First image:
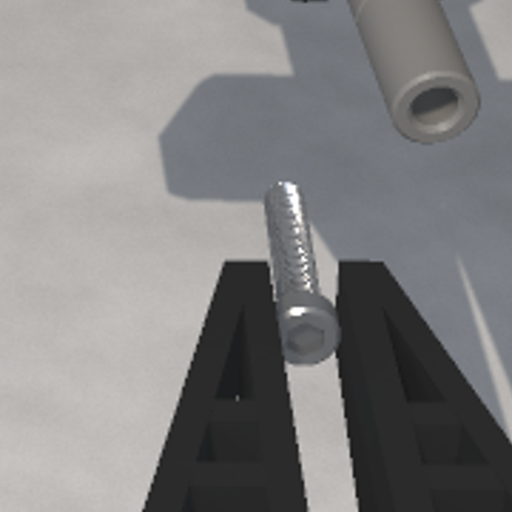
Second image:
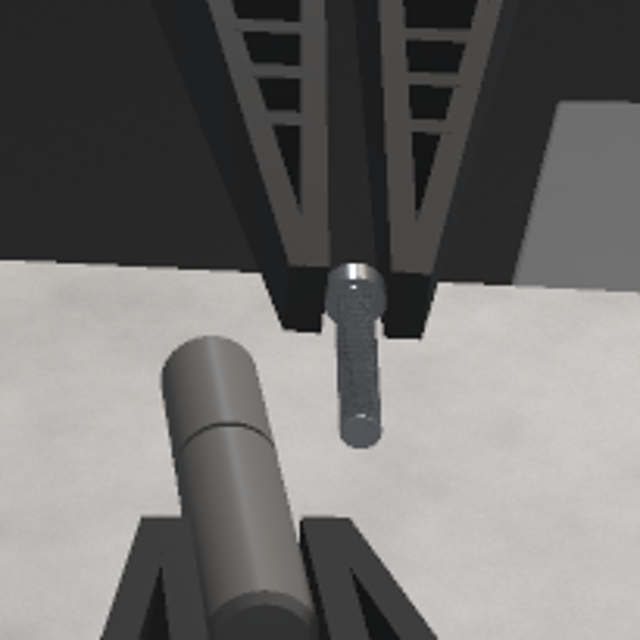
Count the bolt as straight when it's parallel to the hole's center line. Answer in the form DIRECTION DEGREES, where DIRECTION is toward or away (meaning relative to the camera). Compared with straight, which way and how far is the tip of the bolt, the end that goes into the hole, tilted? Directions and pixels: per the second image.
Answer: away 6
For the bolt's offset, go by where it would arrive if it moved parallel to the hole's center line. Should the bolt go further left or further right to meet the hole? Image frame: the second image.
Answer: left
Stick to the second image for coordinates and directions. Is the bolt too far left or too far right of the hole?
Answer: right
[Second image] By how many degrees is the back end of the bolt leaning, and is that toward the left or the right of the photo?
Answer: 9°, toward the right.
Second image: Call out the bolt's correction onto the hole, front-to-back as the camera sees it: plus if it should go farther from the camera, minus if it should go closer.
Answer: -11 mm
